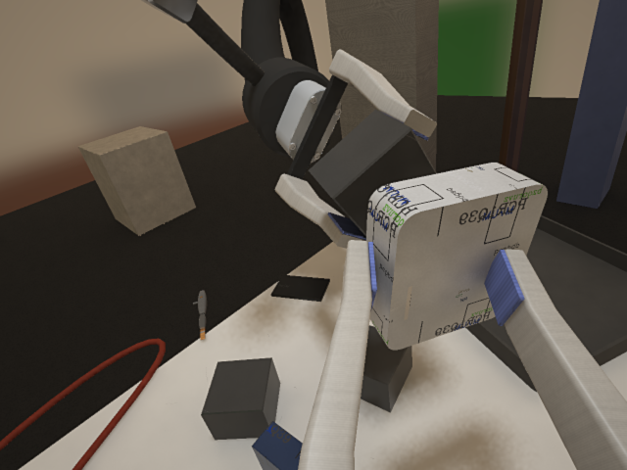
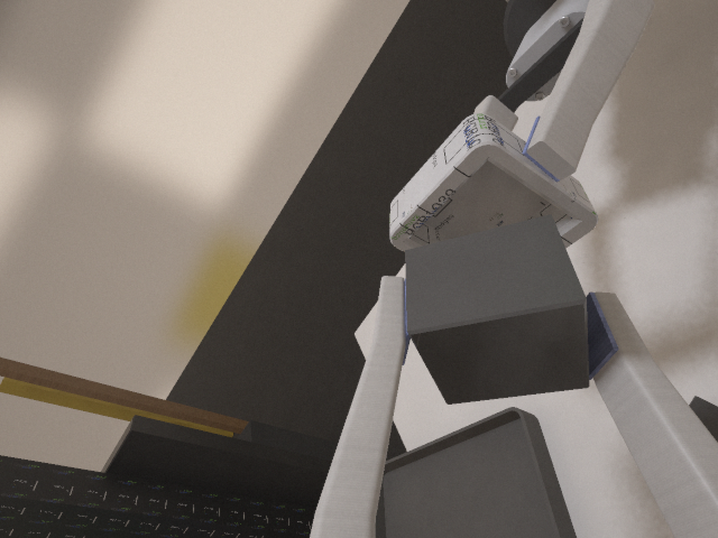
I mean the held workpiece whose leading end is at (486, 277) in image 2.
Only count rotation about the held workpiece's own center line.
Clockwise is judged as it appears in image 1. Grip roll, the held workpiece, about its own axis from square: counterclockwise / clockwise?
Clockwise
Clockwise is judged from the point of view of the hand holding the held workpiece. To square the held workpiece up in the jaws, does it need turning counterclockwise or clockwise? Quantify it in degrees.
25° clockwise
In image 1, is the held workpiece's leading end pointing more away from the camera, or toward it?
Toward
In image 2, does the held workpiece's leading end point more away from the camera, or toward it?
Away
